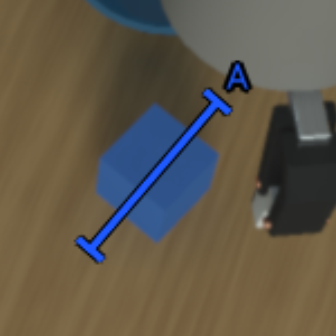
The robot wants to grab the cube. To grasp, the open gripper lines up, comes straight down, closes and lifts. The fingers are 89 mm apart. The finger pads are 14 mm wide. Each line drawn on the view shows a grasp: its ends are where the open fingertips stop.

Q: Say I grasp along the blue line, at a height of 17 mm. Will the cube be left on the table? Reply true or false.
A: false
